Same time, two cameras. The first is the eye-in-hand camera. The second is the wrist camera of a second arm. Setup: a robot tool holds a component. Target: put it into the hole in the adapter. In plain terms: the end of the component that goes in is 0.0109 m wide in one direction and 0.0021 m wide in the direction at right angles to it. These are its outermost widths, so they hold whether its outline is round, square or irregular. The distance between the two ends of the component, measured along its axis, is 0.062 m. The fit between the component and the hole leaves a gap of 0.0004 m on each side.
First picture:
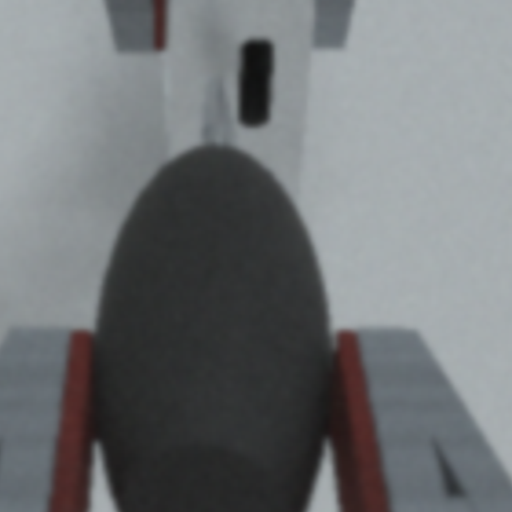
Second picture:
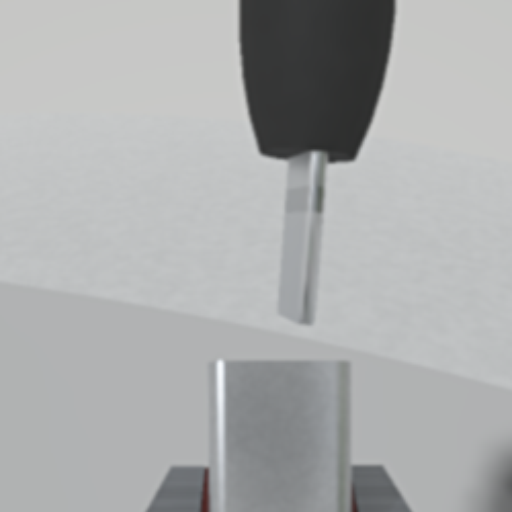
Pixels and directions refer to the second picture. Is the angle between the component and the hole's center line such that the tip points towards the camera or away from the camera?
away

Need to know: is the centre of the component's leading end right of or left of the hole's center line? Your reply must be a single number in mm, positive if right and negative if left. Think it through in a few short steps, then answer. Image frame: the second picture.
Tip at [294, 319], hole at [263, 368]
Gap along the axis ≈ 6.0 mm
Pushed straight in, it lands at [295, 368]
Its miss has a component of 32.4 px right
Scale that way ≈ 8.27 px/mm
Offset = 32.4 / 8.27 = 3.9 mm
=> 3.9

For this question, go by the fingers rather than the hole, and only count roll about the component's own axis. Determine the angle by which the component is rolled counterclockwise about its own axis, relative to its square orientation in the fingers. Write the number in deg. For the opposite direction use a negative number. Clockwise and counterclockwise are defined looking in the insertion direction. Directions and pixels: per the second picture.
13

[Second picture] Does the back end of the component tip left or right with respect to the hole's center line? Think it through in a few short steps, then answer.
Tip at [294, 319]
30 mm back along its center line: [312, 77]
If it were straight, that would be at [289, 96]
The difference has a component of 21.4 px right
At about 8.12 px/mm, that's 21.4 / 8.12 = 2.6 mm
Its back end leans asin(2.6 / 30) = 5° that way, so its tip points left
=> right

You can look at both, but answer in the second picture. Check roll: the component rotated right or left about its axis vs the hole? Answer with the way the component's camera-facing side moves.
right
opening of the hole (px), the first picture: [255, 83]
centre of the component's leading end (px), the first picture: [223, 119]
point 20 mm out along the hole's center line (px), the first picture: [271, 207]
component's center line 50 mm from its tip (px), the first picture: [212, 407]
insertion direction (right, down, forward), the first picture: [-0.02, -0.80, 0.60]
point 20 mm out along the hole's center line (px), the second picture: [261, 210]
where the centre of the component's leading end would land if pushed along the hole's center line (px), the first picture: [219, 84]

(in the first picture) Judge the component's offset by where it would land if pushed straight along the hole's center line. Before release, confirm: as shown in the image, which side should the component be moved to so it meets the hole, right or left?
Right

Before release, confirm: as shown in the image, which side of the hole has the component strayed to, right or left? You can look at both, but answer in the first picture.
Left
